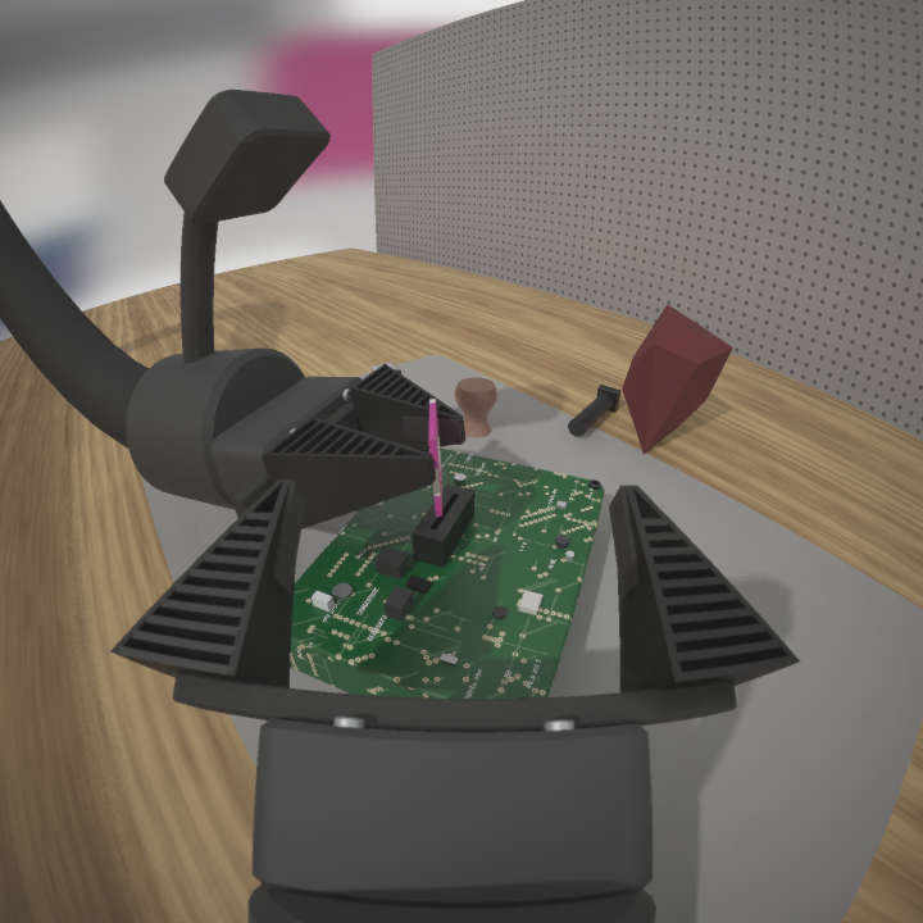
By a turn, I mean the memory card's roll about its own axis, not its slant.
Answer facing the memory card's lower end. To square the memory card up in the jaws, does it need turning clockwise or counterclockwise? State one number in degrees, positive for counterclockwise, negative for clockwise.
+23
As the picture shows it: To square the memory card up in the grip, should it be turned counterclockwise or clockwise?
clockwise
